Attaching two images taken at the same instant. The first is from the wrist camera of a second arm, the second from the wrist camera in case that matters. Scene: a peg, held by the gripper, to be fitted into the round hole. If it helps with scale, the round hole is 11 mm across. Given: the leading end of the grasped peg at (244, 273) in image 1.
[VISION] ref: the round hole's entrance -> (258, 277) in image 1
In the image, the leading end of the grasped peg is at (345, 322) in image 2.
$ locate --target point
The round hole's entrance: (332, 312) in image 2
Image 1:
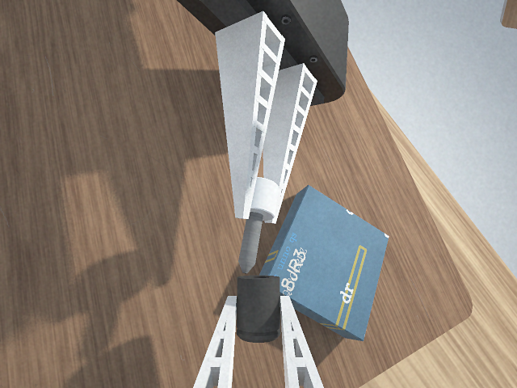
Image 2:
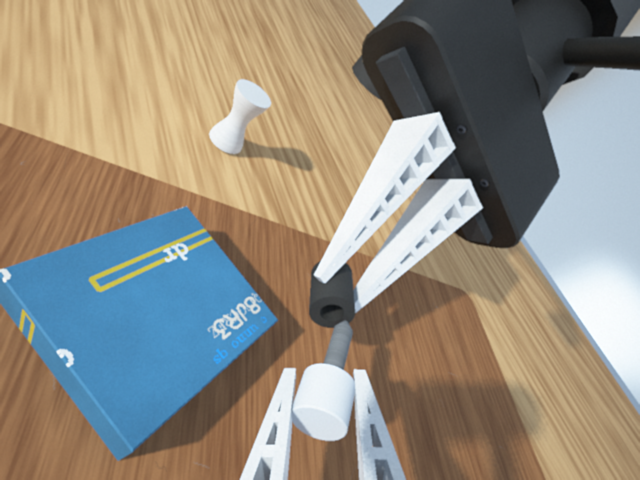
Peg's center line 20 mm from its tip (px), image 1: (252, 233)
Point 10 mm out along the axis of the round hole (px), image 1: (258, 256)
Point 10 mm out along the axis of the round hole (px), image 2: (332, 331)
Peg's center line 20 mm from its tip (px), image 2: (335, 359)
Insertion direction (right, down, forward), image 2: [0.02, -0.59, 0.80]
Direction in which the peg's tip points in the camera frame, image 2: [0.26, -0.54, 0.80]
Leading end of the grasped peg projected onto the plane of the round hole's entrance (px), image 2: (345, 318)
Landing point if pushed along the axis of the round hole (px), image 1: (244, 277)

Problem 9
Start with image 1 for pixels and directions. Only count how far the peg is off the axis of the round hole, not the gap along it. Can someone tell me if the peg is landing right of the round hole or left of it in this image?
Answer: It's landing left of it.

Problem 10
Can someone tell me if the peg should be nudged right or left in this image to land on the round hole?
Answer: It should be nudged right.

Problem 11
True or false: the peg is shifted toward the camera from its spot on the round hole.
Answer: True

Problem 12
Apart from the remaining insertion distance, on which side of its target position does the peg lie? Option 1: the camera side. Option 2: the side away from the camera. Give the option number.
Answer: 1

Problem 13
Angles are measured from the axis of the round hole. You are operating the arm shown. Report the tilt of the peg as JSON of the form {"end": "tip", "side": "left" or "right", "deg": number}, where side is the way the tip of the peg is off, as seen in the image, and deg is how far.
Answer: {"end": "tip", "side": "left", "deg": 10}

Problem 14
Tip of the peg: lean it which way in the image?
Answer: Right

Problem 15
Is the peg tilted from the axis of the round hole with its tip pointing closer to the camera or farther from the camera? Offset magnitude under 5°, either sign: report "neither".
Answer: Closer
